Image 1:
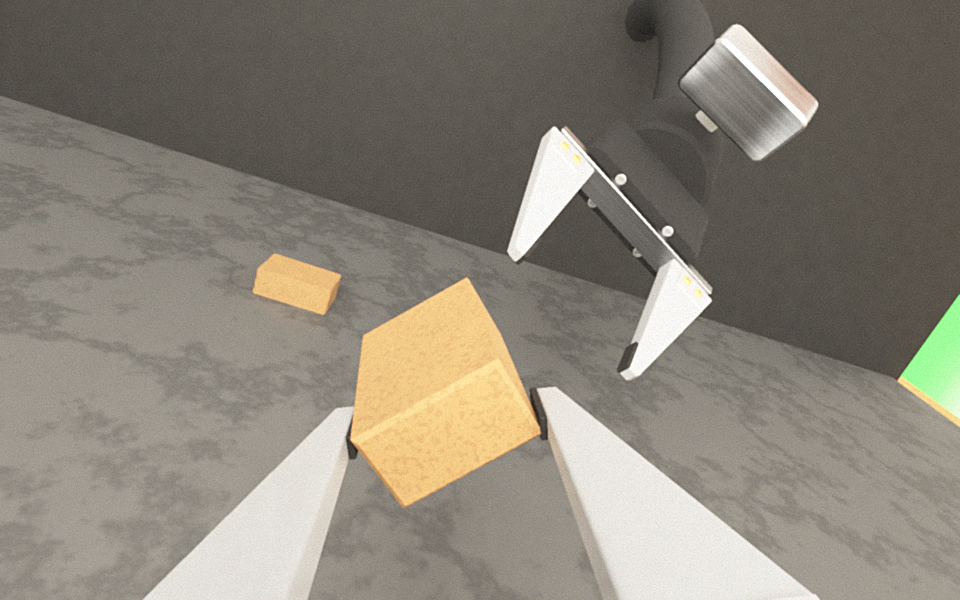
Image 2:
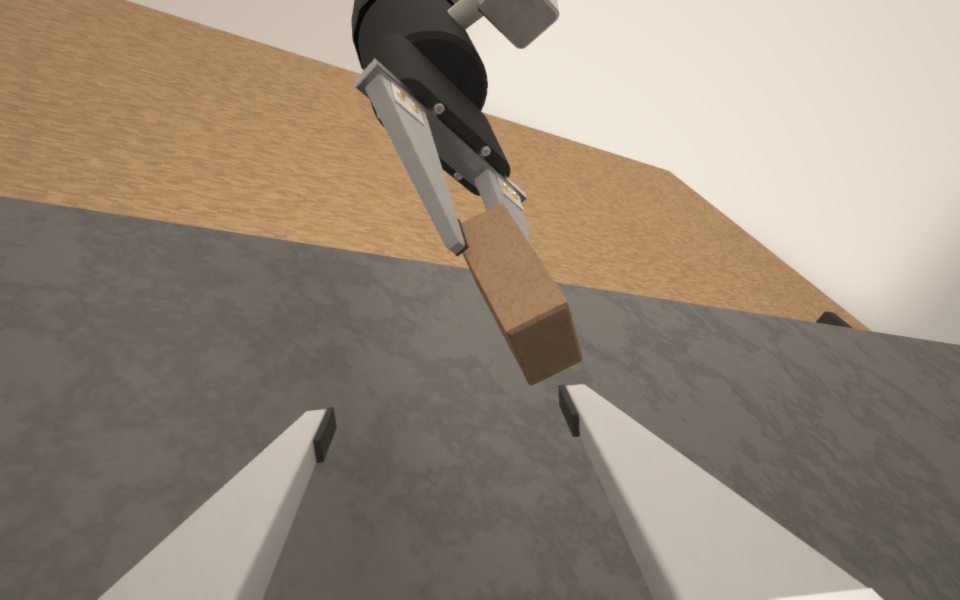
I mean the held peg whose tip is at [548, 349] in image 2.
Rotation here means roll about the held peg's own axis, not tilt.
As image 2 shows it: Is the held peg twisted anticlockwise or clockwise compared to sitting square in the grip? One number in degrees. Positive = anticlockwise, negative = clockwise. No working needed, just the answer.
-24.1
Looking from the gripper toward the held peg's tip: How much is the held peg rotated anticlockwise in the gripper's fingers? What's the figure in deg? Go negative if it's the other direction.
24.1
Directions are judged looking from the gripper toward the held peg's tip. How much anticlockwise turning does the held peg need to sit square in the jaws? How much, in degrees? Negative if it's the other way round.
-24.1
